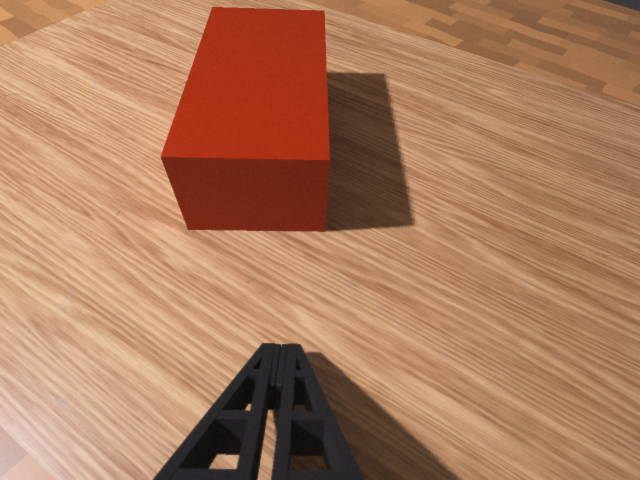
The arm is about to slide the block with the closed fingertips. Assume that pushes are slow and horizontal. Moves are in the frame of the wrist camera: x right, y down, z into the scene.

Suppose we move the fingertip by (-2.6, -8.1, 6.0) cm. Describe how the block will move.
It slides, and turns clockwise by about 5° (seen from above).

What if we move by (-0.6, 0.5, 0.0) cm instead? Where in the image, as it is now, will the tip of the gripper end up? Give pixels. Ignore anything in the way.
(266, 369)
